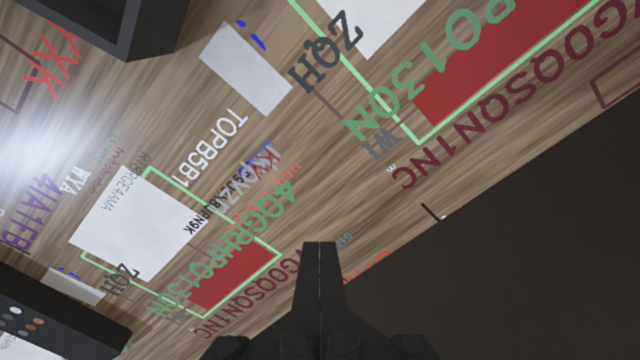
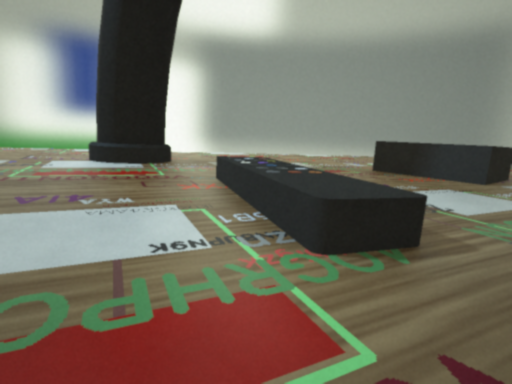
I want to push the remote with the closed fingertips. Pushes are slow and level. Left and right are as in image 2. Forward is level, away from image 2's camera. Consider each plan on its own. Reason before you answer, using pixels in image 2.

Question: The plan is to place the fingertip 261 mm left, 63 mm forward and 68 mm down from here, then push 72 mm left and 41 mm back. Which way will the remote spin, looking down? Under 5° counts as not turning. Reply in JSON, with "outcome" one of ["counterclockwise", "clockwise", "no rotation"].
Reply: Center of mass: (278, 182)
Path: (260, 170) to (165, 171)
Looking along the push, its line passes 84 mm right of the center of mass.
Pushing on the right turns it counterclockwise.
Answer: {"outcome": "counterclockwise"}

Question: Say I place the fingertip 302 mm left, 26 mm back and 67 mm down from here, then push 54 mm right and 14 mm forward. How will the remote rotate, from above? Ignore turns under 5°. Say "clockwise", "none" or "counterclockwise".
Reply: Center of mass: (278, 182)
Path: (193, 180) to (283, 181)
Looking along the push, its line passes 15 mm left of the center of mass.
Pushing on the left turns it clockwise.
Answer: clockwise
